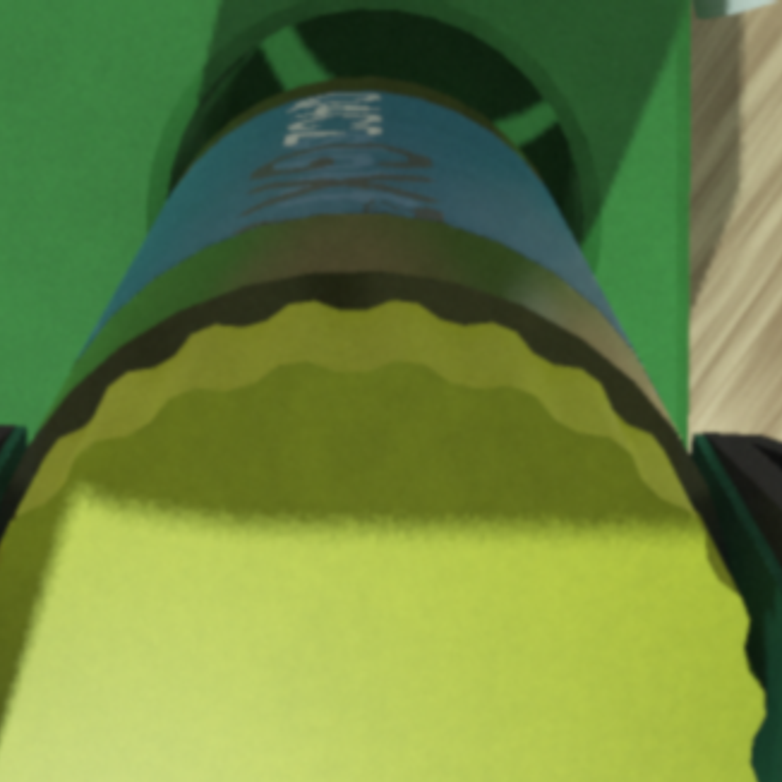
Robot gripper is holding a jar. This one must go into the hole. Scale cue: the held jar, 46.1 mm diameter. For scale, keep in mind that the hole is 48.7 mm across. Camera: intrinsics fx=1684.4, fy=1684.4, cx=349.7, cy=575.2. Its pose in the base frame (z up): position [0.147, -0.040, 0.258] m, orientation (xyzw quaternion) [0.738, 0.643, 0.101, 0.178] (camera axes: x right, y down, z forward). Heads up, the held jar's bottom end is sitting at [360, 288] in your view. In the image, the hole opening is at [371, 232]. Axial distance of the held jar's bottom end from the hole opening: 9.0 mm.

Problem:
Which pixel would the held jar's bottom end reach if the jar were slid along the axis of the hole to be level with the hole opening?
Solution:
[366, 270]
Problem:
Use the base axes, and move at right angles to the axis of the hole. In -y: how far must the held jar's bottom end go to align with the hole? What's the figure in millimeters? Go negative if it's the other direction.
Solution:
-1
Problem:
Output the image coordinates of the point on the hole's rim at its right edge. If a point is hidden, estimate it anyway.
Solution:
[583, 235]
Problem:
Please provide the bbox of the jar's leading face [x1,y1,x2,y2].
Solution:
[172, 94, 548, 466]
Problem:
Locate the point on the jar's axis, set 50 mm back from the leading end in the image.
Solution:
[359, 429]
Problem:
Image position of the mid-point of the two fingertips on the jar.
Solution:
[357, 541]
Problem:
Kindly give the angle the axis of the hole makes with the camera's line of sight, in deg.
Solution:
12.2 degrees
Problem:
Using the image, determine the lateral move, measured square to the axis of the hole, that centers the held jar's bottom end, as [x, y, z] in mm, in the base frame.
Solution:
[-4.3, 1.3, 0.0]
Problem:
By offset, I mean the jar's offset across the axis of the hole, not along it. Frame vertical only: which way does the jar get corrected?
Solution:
Toward the top
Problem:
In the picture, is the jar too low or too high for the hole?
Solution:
It's too low in the picture.
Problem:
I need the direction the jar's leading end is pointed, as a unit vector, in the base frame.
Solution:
[-0.01, -0.07, -1.00]
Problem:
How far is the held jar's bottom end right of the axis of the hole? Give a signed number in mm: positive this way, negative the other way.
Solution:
-1
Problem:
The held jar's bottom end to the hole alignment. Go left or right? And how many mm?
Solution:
right, 1 mm
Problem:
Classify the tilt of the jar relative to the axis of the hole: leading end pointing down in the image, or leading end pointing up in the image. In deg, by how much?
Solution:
up, 0.1 degrees
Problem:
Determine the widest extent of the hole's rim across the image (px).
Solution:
424 px
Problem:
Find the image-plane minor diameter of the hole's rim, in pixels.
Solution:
417 px
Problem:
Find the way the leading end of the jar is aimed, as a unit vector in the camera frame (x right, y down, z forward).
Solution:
[0.01, -0.39, 0.92]
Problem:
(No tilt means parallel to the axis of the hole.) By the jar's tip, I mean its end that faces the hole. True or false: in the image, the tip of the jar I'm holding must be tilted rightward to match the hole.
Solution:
True
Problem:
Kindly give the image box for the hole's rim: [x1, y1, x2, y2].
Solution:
[163, 10, 582, 432]
